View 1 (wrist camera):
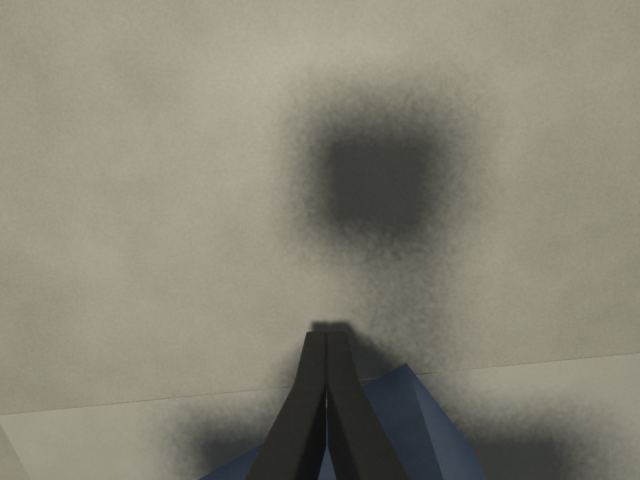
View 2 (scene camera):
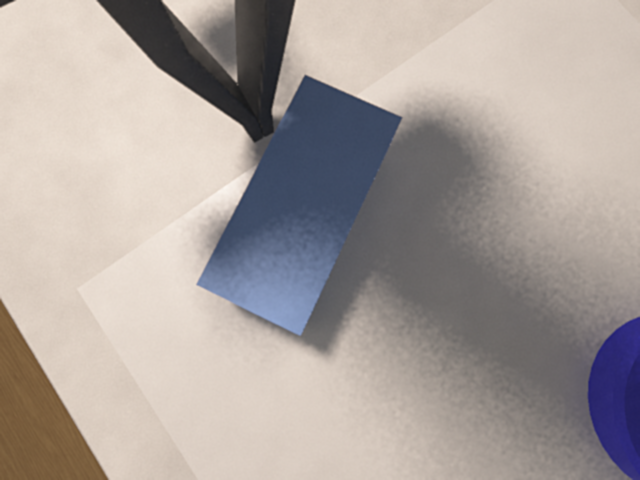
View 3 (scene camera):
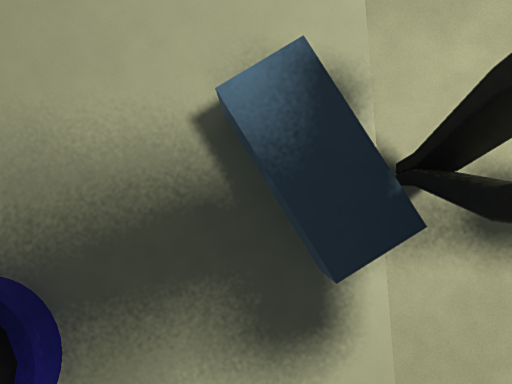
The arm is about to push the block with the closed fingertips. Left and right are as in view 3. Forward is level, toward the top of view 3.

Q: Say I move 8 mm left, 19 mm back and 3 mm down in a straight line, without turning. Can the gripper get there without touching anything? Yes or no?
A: No
